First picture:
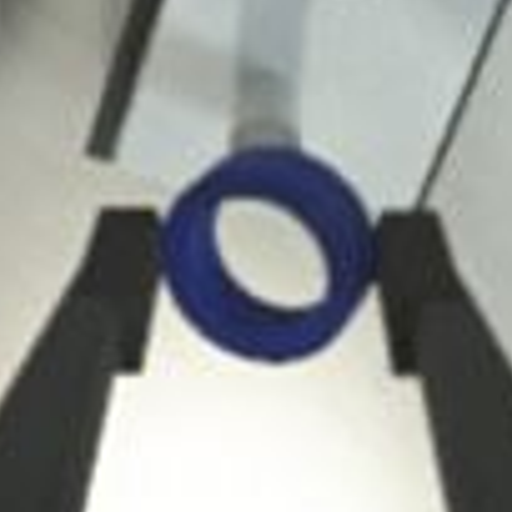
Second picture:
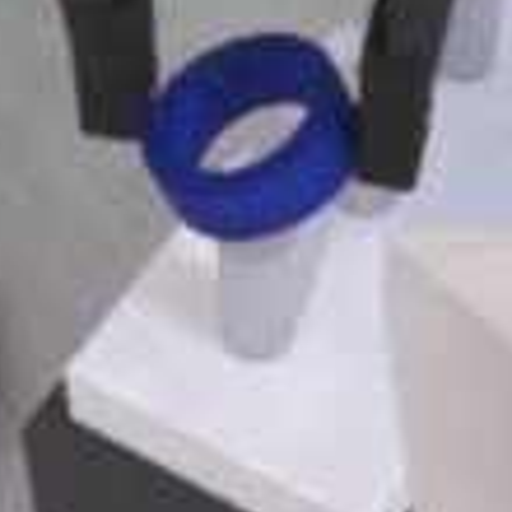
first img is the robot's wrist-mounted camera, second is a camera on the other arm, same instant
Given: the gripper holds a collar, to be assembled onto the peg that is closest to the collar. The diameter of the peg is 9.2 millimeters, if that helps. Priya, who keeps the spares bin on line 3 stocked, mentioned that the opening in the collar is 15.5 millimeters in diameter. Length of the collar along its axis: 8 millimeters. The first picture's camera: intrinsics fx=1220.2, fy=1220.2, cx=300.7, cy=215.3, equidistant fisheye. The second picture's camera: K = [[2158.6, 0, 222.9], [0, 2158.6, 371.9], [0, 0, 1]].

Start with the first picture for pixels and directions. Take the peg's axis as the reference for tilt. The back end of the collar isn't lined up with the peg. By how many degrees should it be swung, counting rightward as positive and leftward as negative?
+21.3°
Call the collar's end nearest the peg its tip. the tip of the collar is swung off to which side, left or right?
right
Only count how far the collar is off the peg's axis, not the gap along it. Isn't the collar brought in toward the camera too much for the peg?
No
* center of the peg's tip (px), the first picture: [265, 151]
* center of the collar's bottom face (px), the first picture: [281, 241]
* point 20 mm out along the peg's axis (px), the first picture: [263, 214]
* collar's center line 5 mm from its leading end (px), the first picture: [264, 259]
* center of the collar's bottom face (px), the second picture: [265, 160]
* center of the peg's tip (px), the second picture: [256, 231]
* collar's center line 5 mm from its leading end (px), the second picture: [248, 130]
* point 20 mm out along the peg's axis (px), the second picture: [256, 118]
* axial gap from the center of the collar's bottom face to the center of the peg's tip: 18 mm
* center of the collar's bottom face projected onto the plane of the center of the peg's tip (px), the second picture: [265, 261]
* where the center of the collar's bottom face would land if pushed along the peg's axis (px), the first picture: [280, 181]
